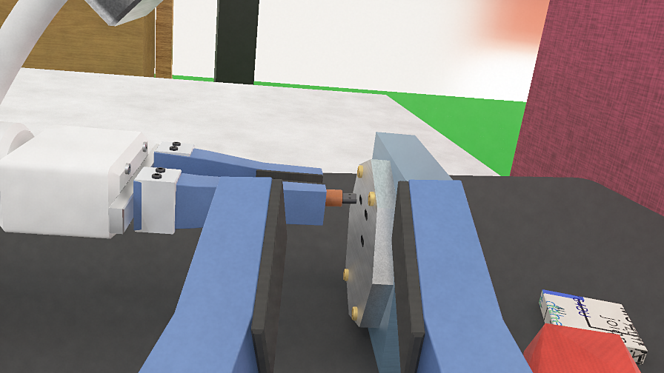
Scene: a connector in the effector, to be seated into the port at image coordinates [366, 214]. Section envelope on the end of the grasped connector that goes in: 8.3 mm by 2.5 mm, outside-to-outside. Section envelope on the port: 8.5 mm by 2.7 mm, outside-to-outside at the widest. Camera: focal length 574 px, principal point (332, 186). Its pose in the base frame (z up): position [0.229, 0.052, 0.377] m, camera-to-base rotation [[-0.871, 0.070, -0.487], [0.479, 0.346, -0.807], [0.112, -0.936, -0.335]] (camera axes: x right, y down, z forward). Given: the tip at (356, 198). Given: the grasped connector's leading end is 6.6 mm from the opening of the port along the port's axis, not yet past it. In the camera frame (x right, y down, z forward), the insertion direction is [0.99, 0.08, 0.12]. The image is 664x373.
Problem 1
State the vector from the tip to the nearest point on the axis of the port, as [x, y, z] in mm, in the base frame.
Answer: [-1.4, -3.1, -9.5]
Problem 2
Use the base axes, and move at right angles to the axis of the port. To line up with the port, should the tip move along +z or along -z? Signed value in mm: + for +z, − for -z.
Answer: -9.5
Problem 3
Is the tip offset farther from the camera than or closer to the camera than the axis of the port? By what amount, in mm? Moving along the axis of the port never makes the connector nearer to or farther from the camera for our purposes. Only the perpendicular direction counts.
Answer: Hard to tell from this view: somewhere between 16.0 mm closer and 4.0 mm closer. I'd look again from closer, or from another side.
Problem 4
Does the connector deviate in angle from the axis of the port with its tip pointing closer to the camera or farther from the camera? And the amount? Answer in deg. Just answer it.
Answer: 7° closer
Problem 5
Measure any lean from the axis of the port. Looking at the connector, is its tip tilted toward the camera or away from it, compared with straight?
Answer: toward
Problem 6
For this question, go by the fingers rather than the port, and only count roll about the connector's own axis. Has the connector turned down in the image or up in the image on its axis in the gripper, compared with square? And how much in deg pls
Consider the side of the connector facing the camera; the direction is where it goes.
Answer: Unclear from this view: somewhere between 9° up and 19° down. I'd look again from closer, or from another side.
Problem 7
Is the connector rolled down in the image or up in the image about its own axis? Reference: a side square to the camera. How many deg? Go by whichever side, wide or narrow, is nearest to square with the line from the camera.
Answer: Can't tell exactly from this view: somewhere between 23° down and 51° down. A closer look or another angle would help.
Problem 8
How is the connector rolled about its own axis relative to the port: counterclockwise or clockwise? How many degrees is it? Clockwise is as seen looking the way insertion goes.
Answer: Can't tell exactly from this view: probably between 22° clockwise and 6° counterclockwise. I'd look again from closer, or from another side.
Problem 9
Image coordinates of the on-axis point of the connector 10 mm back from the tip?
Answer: (335, 198)
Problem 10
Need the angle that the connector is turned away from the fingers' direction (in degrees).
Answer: 7
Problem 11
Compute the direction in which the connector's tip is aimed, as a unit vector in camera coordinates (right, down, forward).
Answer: [1.00, 0.03, 0.00]
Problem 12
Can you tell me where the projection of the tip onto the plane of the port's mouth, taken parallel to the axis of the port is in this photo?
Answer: (369, 199)
